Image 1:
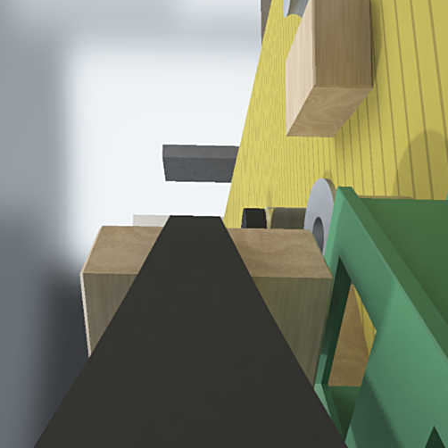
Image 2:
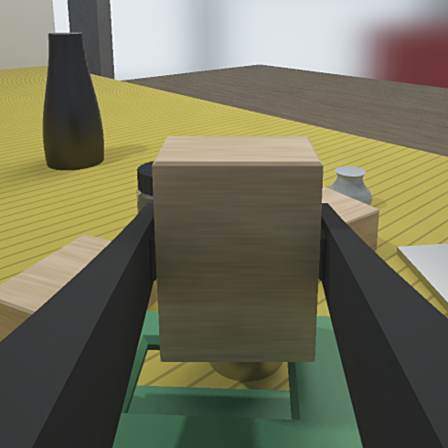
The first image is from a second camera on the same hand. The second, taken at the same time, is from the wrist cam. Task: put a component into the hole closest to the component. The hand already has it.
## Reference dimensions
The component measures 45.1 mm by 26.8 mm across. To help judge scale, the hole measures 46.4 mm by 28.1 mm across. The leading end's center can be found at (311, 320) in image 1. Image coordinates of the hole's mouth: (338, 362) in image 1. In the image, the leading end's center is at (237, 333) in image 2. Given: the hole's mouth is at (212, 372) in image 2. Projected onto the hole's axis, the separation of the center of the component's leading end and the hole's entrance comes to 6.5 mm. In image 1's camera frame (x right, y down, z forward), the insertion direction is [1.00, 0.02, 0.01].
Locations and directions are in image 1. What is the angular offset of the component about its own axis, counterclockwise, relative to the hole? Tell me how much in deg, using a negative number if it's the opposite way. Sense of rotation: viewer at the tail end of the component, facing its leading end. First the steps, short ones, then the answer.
Across its leading end, its midline runs from (302, 376) to (322, 254)
Matched to the hole, that would run from (301, 374) to (323, 256)
So it's rolled about 3° counterclockwise
=> 3
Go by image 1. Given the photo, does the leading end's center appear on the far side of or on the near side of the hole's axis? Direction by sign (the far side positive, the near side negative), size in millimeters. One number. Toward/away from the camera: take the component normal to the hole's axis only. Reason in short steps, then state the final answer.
Image 1: leading end at (311, 320), hole at (338, 362)
Image 2: leading end at (237, 333), hole at (212, 372)
Let g be the gap along the axis, d the offset away from image 1's camera, and s the offset downward in image 1
s ≈ -11.7 mm
In image 1 it looks 6.7 mm out along the axis: 0.96 g + 0.29 d + 0.01 s = 6.7
In image 2 it looks 8.1 mm across the axis (right is positive): -0.58 d - 0.81 s = 8.1
Solving: g = 6.4 mm, d = 2.4 mm
=> 2.4
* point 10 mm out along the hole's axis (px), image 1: (302, 361)
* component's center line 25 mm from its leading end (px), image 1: (225, 318)
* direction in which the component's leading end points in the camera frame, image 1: [1.00, 0.02, 0.01]
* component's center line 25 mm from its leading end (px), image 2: (237, 263)
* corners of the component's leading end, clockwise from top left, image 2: (174, 309), (300, 309), (311, 362), (164, 362)
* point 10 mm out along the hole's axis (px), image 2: (212, 344)
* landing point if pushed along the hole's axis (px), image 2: (237, 351)
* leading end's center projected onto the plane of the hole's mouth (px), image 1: (334, 320)
